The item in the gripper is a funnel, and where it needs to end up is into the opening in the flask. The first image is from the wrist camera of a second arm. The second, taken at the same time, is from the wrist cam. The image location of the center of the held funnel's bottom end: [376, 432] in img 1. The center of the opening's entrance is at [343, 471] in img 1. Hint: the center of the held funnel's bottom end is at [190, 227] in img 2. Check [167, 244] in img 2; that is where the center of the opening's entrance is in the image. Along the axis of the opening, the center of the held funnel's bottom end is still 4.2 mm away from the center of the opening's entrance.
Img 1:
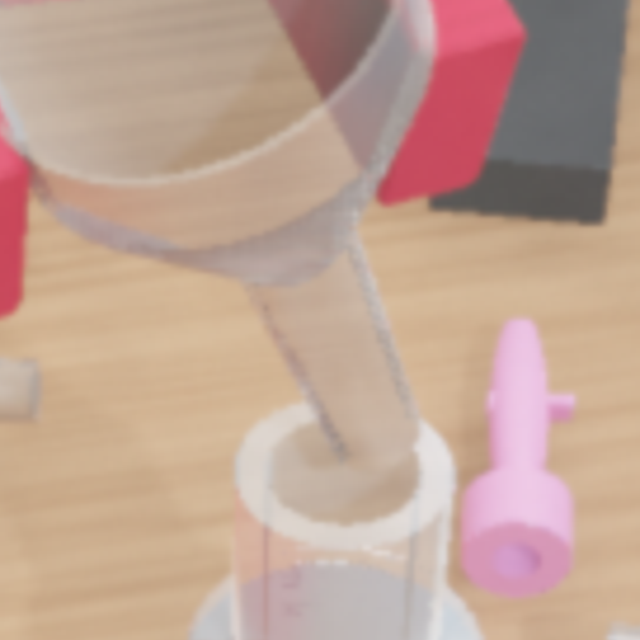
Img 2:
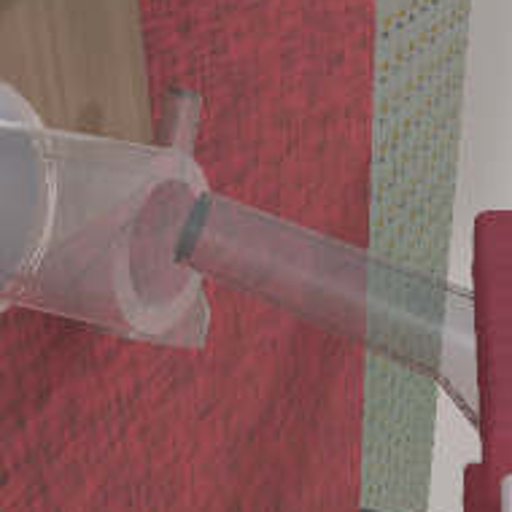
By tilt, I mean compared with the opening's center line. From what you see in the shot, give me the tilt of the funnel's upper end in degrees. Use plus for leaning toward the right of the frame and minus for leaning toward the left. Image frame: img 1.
-15°

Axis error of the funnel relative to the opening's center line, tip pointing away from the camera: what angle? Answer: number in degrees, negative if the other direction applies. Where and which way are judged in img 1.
15

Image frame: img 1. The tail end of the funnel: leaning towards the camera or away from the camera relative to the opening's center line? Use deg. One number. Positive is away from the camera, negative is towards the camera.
-15

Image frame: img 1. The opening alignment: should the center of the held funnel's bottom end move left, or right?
Left

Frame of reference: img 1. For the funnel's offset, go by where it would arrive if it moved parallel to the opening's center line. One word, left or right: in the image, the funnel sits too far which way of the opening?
right
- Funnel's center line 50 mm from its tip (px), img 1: [250, 148]
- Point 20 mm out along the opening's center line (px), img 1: [350, 332]
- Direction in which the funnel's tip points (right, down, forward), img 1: [0.34, 0.47, 0.81]
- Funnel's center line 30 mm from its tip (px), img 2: [409, 317]
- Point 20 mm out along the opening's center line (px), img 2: [310, 273]
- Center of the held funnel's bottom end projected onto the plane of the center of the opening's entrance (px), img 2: [160, 221]
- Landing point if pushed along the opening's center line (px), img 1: [374, 460]

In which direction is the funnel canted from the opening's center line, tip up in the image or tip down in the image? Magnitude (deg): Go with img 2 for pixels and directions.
Up, 11°

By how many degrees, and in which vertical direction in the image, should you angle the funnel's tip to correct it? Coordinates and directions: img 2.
11° down
